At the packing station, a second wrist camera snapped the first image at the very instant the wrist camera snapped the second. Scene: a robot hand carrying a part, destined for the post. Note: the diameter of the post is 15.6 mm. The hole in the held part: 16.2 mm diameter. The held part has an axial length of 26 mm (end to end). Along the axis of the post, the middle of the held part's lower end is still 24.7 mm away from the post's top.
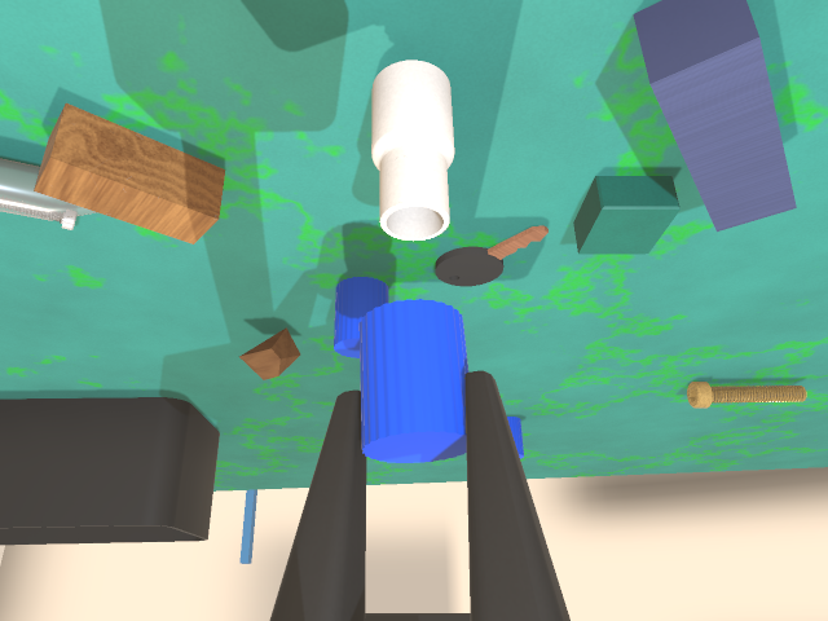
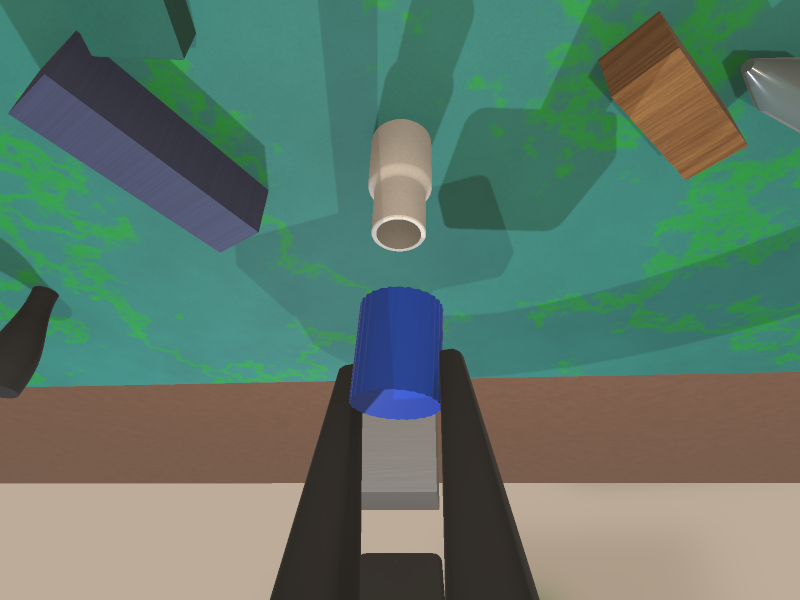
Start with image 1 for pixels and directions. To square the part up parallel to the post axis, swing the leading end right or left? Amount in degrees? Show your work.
Leading end at (411, 324)
20 mm back along its center line: (417, 418)
If it were straight, that would be at (413, 419)
The difference has a component of 4.0 px right
At about 5.23 px/mm, that's 4.0 / 5.23 = 0.8 mm
Its tail end leans asin(0.8 / 20) = 2° that way, so its leading end points left
=> right, 2°
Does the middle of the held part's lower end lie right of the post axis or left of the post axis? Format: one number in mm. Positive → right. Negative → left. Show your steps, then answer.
Leading end at (411, 324), post at (414, 223)
Gap along the axis ≈ 24.7 mm
Pushed straight on, it lands at (409, 222)
Its miss has a component of 6.0 px left
Scale that way ≈ 4.49 px/mm
Offset = 6.0 / 4.49 = 1.3 mm
=> -1.3
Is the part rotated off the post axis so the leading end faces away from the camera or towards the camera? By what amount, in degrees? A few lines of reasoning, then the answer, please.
Leading end at (411, 324)
20 mm back along its center line: (417, 418)
If it were straight, that would be at (413, 419)
The difference has a component of 1.3 px towards the camera
At about 1.4 px/mm, that's 1.3 / 1.4 = 0.9 mm
Its tail end leans asin(0.9 / 20) = 3° that way, so its leading end points away from the camera
=> away, 3°
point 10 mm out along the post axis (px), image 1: (416, 262)
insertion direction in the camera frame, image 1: [-0.02, -0.90, 0.43]
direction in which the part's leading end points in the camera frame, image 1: [-0.06, -0.88, 0.47]
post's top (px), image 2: (398, 234)
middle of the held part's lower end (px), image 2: (401, 308)
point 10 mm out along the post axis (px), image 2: (397, 262)
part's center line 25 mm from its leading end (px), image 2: (395, 401)
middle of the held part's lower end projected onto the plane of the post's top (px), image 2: (403, 235)
